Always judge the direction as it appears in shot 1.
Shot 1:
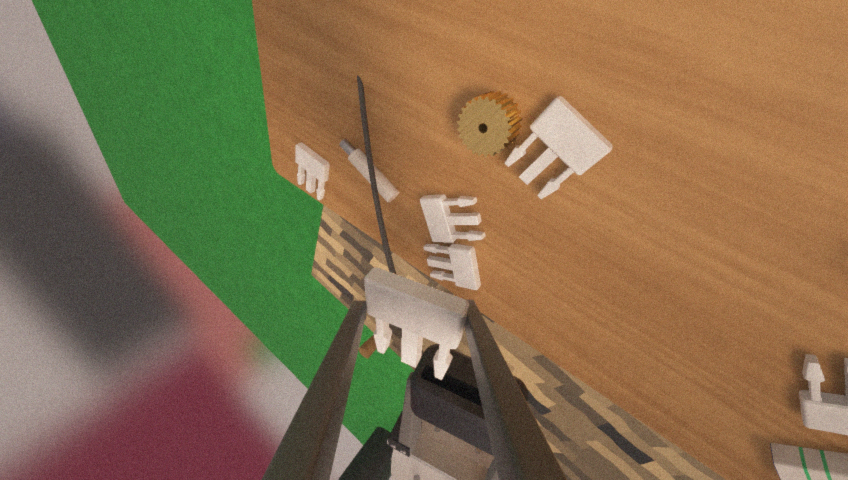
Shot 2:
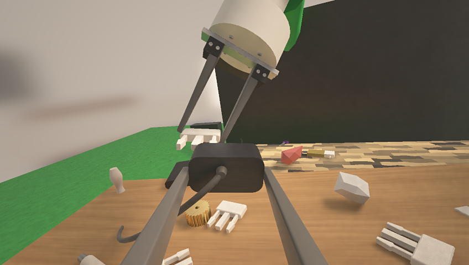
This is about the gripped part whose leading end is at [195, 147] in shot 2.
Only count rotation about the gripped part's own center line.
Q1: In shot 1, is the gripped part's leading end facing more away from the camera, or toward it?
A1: away
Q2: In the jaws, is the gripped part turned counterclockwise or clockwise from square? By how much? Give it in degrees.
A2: 25 degrees clockwise
